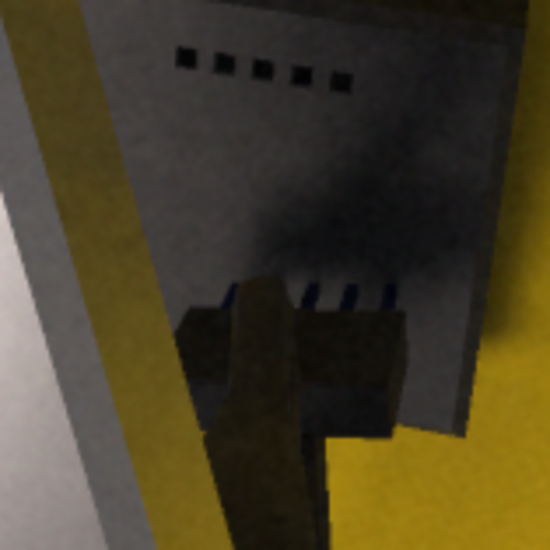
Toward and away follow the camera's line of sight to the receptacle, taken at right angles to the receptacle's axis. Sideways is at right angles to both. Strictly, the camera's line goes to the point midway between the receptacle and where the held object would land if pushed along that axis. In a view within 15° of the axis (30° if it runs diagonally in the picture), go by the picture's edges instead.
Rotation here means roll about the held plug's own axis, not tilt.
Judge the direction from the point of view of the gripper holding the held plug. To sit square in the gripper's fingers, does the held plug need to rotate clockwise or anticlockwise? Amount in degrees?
10° anticlockwise
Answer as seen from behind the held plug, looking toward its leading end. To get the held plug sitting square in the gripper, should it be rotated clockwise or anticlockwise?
Anticlockwise
